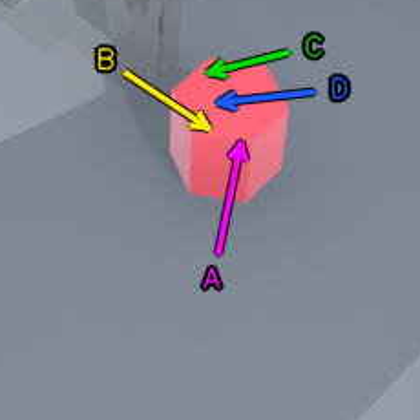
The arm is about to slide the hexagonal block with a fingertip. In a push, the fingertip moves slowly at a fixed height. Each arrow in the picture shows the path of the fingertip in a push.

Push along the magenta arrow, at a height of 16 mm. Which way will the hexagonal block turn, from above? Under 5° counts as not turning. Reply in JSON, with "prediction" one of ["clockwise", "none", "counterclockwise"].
{"prediction": "counterclockwise"}
